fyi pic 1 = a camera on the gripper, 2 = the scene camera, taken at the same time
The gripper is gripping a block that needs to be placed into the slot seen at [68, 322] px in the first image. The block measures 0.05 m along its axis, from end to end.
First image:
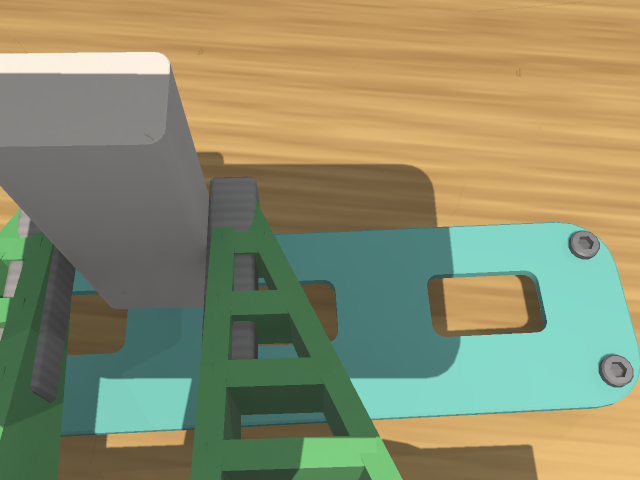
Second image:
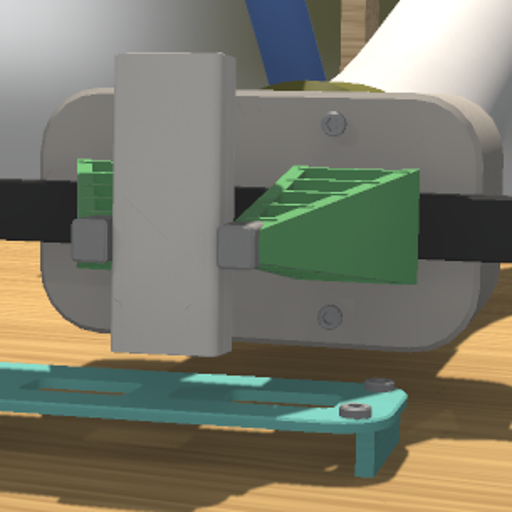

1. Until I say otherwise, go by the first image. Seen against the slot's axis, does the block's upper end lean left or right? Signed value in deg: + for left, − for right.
-0.9
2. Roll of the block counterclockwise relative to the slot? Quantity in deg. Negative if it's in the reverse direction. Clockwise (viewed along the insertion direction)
-1.2
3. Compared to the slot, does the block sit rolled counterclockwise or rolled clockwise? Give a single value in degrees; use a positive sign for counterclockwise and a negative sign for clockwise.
-1.2
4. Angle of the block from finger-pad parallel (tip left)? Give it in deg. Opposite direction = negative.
+1.1
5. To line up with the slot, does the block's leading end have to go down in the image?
Yes
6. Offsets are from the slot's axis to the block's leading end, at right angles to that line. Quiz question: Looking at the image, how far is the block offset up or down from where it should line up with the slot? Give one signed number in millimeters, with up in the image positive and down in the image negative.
+5.3 mm
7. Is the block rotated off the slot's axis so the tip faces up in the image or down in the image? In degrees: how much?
2.6° up
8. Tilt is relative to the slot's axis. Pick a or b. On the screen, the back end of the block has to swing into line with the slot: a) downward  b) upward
b
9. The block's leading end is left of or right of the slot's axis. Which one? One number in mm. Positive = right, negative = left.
+18.2
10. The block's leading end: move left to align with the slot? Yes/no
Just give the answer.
Yes
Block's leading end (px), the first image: (167, 277)
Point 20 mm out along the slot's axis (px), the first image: (21, 278)
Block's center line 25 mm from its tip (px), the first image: (131, 212)
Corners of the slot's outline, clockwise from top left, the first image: (14, 294), (129, 288), (124, 352), (4, 358)
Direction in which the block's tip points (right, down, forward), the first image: [-0.02, 0.39, 0.92]
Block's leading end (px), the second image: (171, 351)
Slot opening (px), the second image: (282, 398)
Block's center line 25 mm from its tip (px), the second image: (173, 204)
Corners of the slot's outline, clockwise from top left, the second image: (216, 401), (234, 388), (346, 395), (333, 408)
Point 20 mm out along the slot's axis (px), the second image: (284, 281)
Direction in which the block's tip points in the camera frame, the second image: [-0.01, 1.00, 0.00]
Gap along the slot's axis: 7.8 mm
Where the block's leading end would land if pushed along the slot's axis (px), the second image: (171, 396)
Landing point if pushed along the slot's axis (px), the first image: (176, 294)
